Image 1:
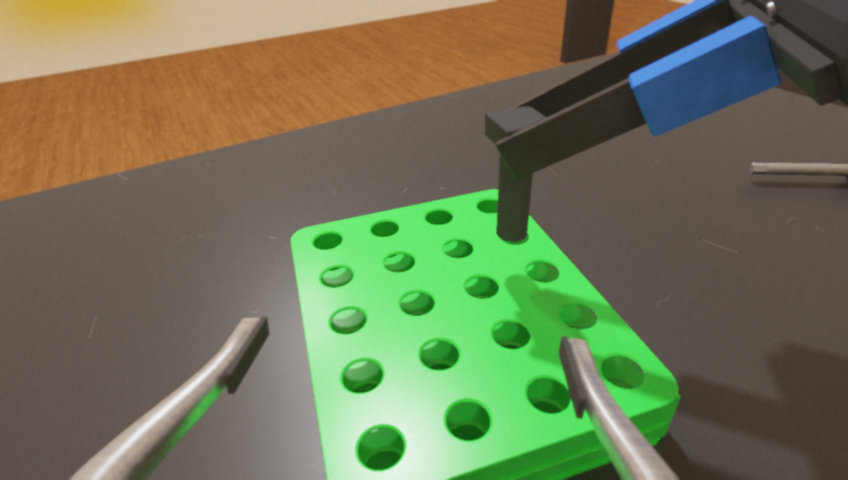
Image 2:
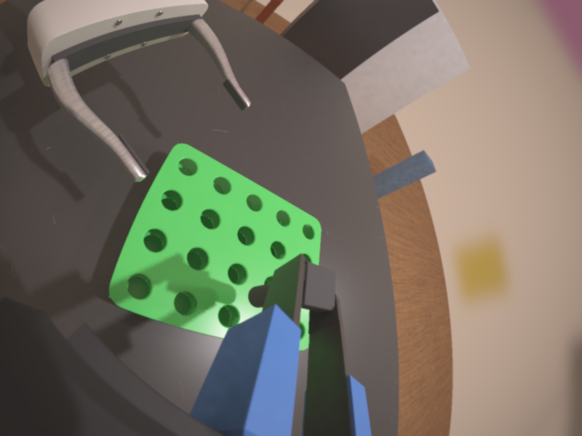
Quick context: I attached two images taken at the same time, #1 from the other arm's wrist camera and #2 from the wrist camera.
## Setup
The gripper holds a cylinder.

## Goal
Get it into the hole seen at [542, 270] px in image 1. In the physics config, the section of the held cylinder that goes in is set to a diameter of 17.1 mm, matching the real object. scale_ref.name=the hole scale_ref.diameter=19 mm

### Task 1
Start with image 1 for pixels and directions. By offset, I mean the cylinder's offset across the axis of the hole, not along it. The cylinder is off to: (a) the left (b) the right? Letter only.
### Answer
a
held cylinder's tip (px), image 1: (511, 232)
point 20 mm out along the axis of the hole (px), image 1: (546, 242)
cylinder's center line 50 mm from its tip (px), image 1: (517, 149)
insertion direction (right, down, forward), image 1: [0.04, 0.81, 0.58]
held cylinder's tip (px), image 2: (257, 297)
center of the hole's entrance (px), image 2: (229, 316)
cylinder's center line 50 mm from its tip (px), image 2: (301, 290)
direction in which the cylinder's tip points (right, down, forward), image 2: [-0.64, 0.33, 0.69]
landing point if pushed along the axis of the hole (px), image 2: (241, 298)
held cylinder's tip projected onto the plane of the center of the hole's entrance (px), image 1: (509, 269)
